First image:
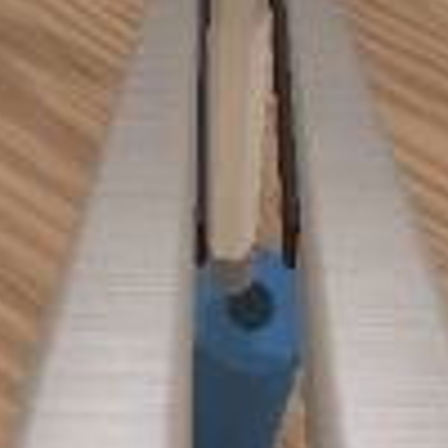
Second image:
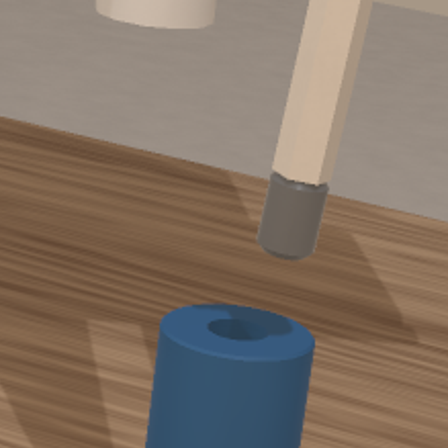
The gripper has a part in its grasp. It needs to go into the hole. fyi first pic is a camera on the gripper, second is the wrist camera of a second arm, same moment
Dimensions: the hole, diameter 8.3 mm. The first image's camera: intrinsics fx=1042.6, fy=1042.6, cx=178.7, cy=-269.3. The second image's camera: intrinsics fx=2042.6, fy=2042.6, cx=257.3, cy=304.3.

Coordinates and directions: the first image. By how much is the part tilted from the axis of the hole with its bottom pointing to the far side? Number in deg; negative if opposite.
-0.8
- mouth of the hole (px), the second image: (238, 329)
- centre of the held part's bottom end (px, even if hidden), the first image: (227, 274)
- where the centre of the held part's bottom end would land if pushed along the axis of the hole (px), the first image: (221, 307)

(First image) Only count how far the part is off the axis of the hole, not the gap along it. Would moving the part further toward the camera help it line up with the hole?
No

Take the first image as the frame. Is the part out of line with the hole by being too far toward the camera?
Yes
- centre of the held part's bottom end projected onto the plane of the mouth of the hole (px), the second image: (272, 330)
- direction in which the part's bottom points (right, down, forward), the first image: [0.00, 0.82, 0.57]
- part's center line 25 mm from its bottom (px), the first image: (232, 182)
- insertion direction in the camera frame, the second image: [-0.13, 0.94, 0.32]
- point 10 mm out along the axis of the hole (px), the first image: (257, 274)
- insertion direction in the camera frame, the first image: [-0.07, 0.80, 0.59]
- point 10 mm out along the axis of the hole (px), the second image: (247, 258)
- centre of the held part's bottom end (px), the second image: (283, 252)

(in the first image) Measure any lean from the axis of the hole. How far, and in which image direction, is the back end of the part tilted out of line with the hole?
4.8° to the left

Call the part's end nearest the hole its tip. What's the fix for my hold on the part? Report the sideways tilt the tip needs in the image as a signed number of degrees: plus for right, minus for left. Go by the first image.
-4.8°
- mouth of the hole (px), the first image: (250, 304)
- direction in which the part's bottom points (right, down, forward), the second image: [-0.21, 0.92, 0.34]

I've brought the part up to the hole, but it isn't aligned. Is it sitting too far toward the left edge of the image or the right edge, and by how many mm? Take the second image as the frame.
The right edge, 4.6 mm

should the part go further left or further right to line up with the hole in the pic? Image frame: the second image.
further left
